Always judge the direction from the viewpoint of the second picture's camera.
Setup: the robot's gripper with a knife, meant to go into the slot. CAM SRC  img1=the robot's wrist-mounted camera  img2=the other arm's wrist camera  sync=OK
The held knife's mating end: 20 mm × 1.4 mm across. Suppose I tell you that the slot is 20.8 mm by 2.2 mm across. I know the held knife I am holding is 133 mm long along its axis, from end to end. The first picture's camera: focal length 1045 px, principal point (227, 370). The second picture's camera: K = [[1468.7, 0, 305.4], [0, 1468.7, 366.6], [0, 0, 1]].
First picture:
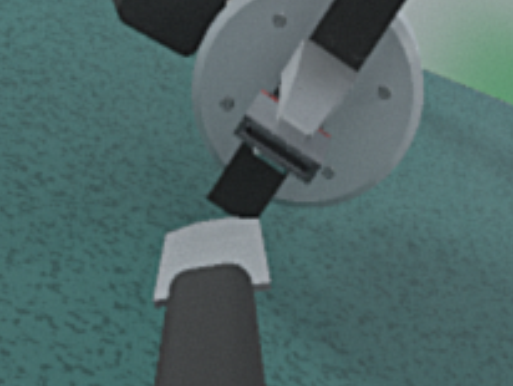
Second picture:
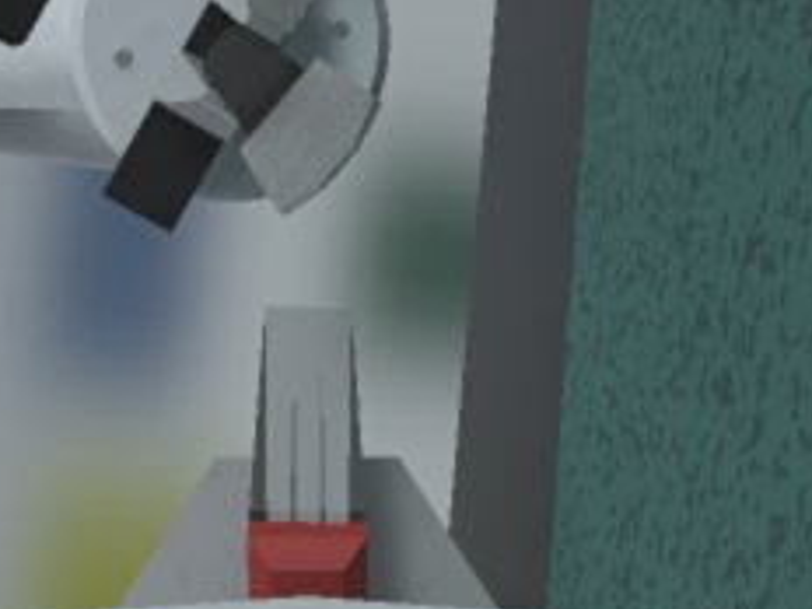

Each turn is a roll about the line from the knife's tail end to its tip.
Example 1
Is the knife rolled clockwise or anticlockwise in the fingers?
clockwise
